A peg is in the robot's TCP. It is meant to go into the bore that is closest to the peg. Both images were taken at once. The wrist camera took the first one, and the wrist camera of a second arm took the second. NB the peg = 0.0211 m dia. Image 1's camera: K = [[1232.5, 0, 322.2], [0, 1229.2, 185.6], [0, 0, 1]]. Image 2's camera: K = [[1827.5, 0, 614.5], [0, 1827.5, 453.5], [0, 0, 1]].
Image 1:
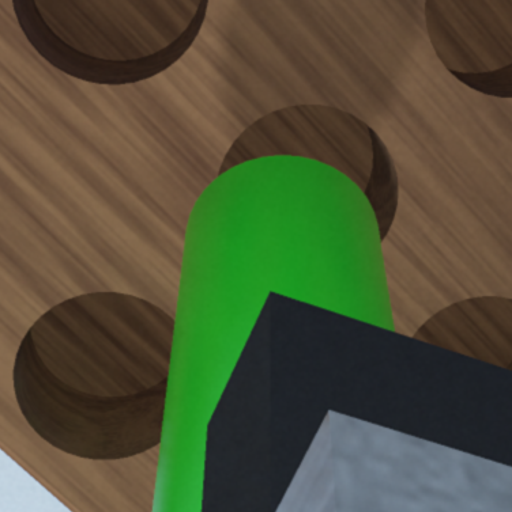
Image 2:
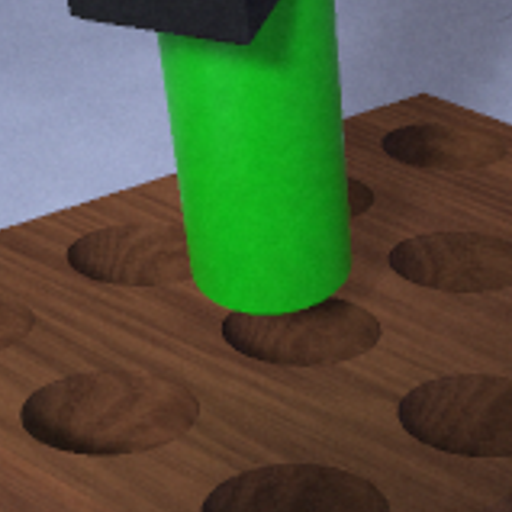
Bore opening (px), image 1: [307, 194]
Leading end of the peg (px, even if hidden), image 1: [282, 232]
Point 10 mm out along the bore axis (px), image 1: [317, 217]
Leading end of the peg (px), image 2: [273, 274]
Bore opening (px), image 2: [302, 329]
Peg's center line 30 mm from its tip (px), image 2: [252, 82]
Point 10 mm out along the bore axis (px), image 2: [301, 262]
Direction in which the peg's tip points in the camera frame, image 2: [-0.05, 0.71, 0.70]
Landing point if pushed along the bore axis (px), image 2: [274, 335]
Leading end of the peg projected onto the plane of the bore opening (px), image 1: [275, 211]
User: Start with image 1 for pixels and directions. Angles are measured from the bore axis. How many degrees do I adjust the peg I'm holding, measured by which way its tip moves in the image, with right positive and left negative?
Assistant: -9°
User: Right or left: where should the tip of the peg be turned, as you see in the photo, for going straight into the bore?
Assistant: left
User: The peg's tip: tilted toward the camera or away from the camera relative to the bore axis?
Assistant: Toward
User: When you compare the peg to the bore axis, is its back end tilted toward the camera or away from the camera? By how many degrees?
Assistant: Away, 11°
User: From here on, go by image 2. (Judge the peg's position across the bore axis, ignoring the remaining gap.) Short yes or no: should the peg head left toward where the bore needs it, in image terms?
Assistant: No
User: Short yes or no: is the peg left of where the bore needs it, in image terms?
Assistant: Yes
